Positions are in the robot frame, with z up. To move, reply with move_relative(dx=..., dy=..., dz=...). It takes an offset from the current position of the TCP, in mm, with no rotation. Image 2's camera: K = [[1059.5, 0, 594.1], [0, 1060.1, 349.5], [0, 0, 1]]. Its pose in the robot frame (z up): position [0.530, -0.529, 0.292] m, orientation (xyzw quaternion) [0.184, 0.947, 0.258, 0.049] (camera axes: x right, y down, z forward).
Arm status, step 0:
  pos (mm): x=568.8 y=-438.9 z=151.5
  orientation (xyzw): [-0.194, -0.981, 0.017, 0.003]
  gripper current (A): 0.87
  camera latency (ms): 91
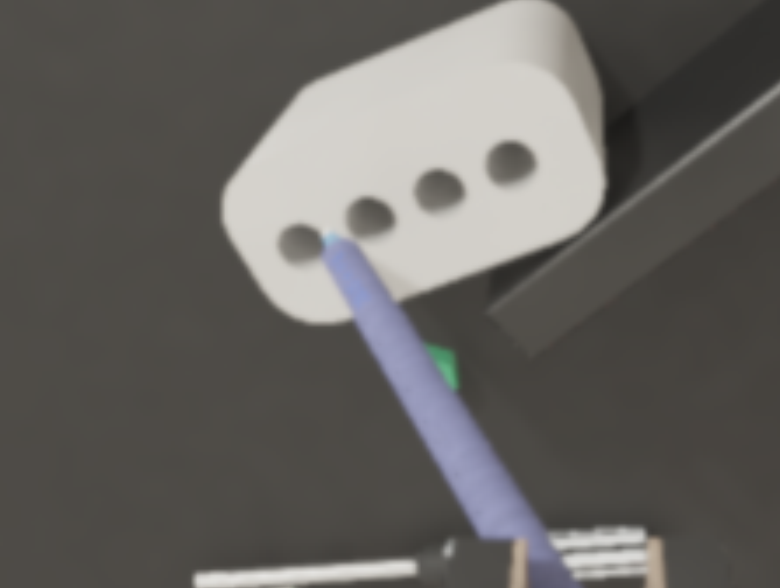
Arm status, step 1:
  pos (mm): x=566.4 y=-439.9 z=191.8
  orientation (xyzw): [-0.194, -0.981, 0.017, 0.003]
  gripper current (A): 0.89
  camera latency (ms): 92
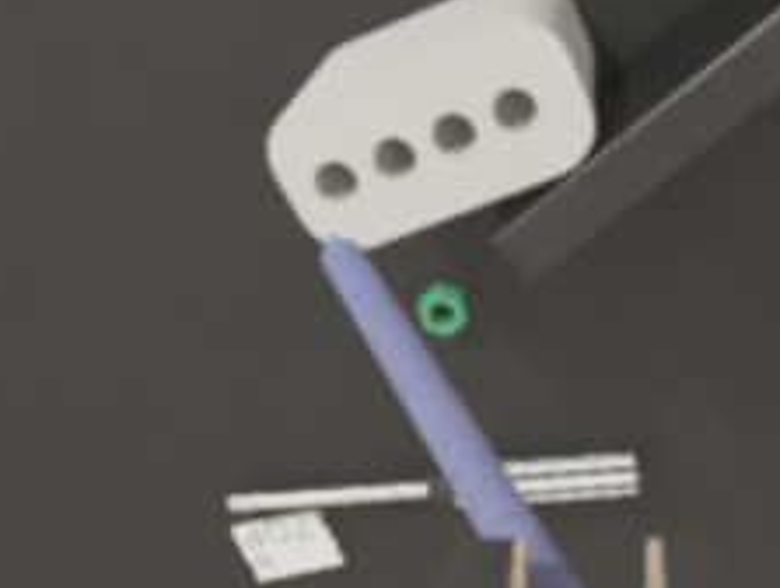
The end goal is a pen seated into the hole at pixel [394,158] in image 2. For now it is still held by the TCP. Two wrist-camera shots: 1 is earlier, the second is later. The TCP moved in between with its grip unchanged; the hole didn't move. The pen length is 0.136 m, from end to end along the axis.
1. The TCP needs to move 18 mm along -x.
move_relative(dx=-18.0, dy=0.0, dz=0.0)
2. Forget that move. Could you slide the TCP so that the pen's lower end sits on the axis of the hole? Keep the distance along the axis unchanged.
move_relative(dx=-5.9, dy=3.2, dz=0.0)
